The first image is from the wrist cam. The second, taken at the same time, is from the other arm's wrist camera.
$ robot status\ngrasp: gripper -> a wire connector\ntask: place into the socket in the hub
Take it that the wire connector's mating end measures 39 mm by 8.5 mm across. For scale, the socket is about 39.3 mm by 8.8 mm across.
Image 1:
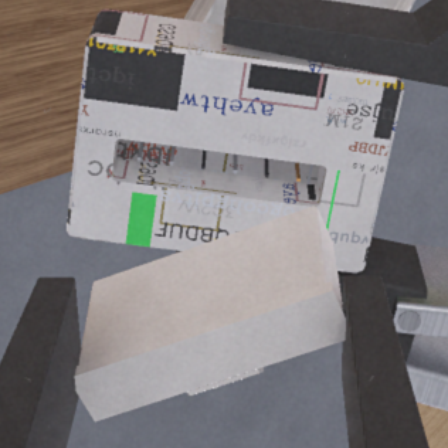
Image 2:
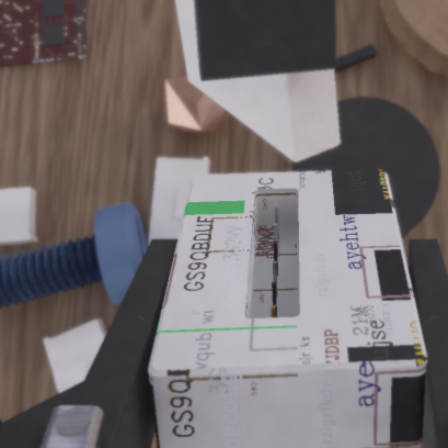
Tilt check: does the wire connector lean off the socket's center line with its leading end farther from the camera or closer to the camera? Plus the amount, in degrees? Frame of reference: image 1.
Closer, 4°

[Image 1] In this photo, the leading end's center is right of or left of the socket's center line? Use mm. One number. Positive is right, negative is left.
-0.5

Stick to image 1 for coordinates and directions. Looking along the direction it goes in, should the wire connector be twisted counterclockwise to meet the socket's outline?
No.

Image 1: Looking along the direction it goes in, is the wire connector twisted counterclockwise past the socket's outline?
Yes.

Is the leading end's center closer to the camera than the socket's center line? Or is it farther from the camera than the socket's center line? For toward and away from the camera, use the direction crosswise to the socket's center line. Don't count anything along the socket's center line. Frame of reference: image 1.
Farther

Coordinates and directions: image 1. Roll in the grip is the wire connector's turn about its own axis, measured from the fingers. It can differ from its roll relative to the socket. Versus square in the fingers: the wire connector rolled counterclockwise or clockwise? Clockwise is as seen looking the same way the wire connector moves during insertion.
Counterclockwise

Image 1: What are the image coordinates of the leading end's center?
(212, 263)

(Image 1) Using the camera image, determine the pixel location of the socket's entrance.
(219, 173)

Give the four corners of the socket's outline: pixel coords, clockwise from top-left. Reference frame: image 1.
(115, 138), (327, 166), (319, 207), (110, 180)

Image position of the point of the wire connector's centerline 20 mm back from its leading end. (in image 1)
(210, 349)

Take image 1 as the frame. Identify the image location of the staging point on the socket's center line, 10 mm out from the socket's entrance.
(218, 200)

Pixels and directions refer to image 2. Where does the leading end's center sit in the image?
(257, 109)

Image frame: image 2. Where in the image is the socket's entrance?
(274, 245)

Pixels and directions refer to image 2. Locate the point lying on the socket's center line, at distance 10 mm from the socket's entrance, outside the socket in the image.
(273, 197)

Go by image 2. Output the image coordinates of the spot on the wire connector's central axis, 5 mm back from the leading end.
(253, 83)

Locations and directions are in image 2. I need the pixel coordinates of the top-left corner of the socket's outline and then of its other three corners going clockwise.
(255, 189), (298, 188), (300, 316), (244, 318)

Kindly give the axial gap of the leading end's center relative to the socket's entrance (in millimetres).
26.8 mm

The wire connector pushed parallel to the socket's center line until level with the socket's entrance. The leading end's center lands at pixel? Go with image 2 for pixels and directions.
(262, 244)

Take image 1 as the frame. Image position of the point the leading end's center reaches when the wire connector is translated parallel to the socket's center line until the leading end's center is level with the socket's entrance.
(215, 183)

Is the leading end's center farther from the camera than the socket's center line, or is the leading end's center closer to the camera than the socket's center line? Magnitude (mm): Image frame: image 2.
Farther, 0.4 mm
